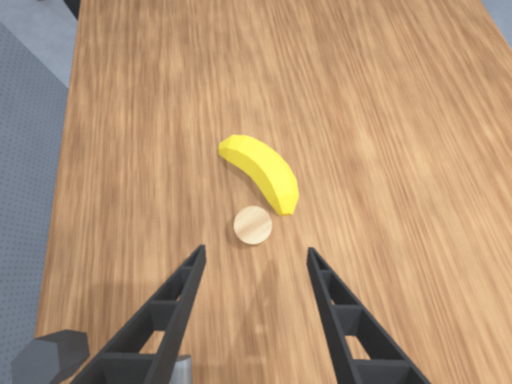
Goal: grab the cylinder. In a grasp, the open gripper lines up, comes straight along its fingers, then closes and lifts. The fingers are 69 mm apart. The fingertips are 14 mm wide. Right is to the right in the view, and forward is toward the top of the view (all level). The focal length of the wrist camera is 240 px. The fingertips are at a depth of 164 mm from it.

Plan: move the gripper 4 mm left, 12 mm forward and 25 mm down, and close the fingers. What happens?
The fingers miss it, and close on air.
